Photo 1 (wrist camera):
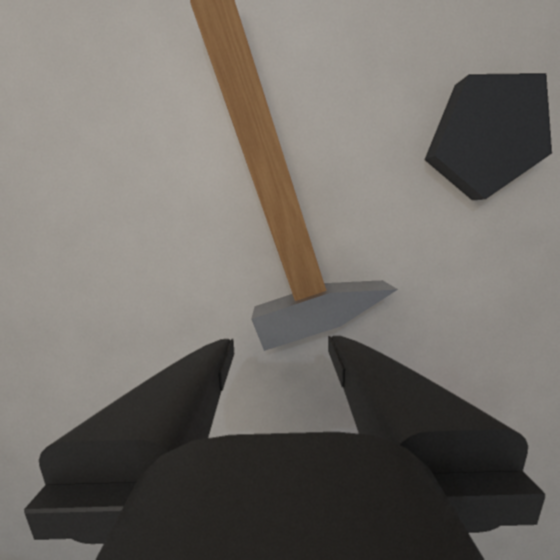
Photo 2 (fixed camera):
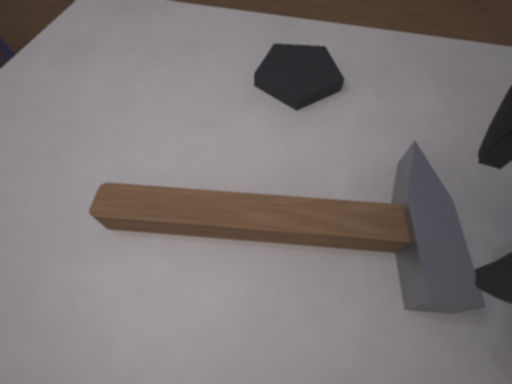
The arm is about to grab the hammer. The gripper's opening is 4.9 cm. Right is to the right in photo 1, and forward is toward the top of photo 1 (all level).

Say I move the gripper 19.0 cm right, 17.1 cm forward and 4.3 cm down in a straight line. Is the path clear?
Yes
